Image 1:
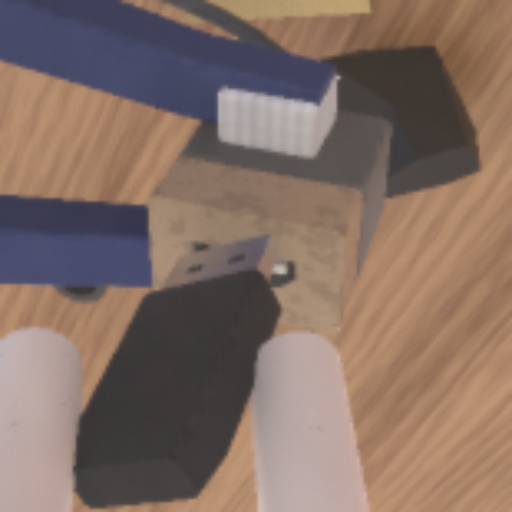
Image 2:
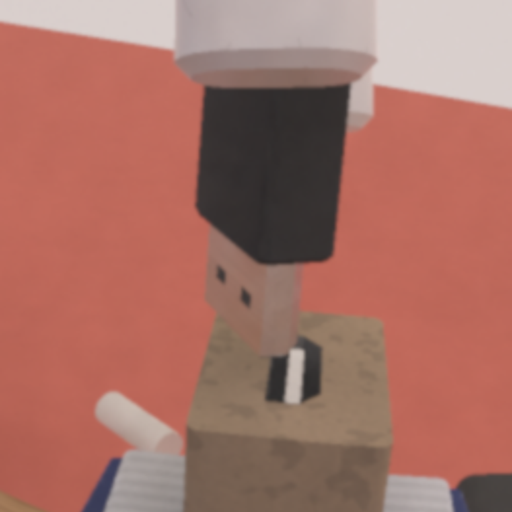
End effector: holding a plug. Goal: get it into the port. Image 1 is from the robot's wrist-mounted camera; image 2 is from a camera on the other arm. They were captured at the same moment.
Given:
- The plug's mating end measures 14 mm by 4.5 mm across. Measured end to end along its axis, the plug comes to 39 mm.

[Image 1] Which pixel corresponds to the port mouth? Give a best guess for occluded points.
x=243, y=266

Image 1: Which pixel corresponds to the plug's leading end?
x=232, y=257

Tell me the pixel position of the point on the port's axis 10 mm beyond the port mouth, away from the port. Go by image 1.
x=219, y=312

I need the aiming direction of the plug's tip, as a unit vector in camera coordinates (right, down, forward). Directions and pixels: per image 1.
[0.31, -0.60, 0.74]

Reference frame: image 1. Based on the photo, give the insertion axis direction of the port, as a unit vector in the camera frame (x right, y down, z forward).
[0.36, -0.59, 0.72]

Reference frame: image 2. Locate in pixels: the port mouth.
x=295, y=367

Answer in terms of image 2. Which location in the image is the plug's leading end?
x=252, y=327

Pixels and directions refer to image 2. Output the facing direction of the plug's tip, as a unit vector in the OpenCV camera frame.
[-0.10, 0.98, 0.19]

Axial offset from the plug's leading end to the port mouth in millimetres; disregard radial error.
4 mm

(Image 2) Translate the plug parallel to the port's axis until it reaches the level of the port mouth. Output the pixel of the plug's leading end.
x=249, y=364

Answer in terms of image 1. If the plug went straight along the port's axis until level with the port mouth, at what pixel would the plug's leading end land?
x=241, y=240

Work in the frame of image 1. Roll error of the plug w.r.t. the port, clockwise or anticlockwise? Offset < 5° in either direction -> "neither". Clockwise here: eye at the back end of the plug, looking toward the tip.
Anticlockwise

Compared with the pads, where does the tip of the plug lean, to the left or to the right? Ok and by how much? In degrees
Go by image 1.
Right, 18°

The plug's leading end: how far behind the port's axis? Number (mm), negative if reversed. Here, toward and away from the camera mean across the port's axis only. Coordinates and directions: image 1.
-4

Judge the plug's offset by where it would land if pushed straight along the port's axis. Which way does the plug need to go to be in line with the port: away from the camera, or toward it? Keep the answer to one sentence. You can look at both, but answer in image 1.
It needs to go away from the camera.

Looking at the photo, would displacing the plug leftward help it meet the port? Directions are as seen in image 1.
No

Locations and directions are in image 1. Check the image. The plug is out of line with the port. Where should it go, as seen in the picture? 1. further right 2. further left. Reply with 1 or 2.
1

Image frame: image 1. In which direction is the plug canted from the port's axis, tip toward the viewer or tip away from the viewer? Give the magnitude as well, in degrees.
Away, 1°

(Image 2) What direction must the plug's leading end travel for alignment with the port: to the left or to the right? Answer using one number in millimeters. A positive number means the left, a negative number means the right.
-4
